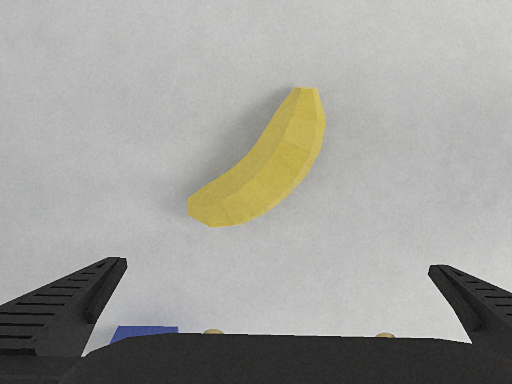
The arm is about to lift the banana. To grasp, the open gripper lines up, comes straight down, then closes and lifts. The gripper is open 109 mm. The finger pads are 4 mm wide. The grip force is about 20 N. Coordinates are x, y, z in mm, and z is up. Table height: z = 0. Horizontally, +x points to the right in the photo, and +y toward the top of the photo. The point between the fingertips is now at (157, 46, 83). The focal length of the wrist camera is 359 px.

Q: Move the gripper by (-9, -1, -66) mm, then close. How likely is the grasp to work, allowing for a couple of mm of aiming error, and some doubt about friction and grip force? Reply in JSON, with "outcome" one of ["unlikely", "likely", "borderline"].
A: {"outcome": "unlikely"}
